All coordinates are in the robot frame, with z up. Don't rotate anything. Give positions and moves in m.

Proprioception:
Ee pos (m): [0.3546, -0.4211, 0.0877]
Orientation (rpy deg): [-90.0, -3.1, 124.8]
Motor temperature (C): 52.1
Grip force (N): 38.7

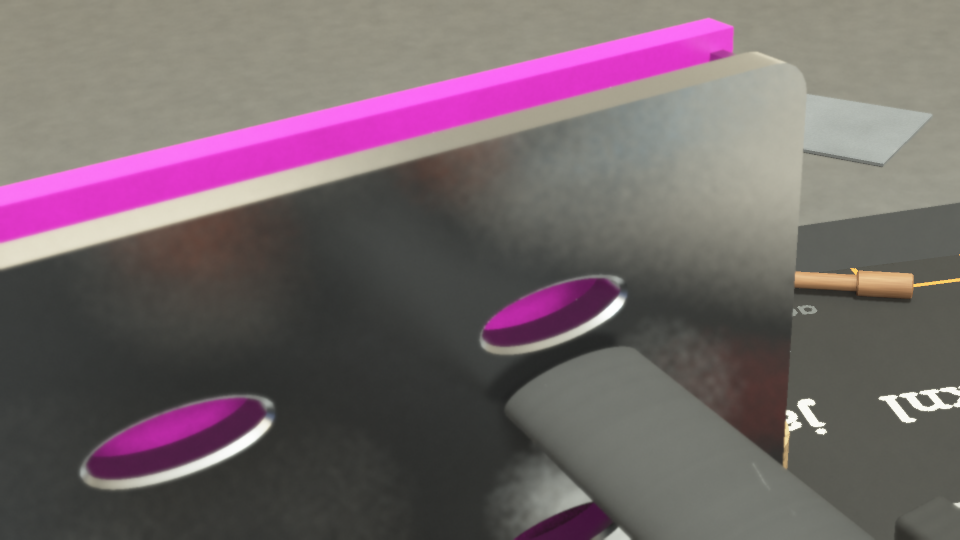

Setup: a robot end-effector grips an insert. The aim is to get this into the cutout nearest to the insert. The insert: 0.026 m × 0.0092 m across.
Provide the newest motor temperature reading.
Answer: 52.1 C
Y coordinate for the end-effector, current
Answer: -0.4211 m
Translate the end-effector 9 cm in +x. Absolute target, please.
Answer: [0.4446, -0.4211, 0.0877]
